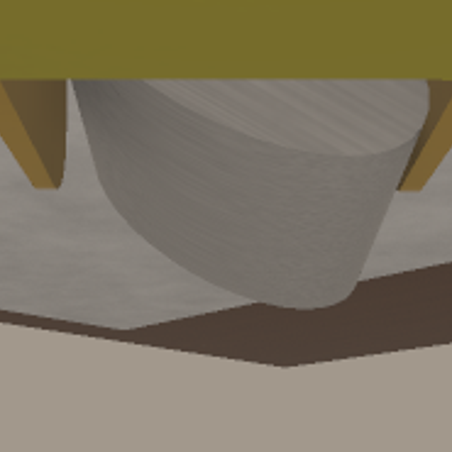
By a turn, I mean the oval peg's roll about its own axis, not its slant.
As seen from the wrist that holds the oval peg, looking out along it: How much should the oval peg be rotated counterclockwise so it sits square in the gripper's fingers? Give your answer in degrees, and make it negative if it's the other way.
29
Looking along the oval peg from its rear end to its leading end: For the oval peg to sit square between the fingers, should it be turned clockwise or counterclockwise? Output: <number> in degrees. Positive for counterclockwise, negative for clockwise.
29
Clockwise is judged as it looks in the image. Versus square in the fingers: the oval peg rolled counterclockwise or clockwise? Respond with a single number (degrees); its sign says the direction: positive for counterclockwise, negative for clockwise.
-29
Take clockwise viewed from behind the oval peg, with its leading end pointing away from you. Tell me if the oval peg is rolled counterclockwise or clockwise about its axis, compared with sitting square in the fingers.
clockwise
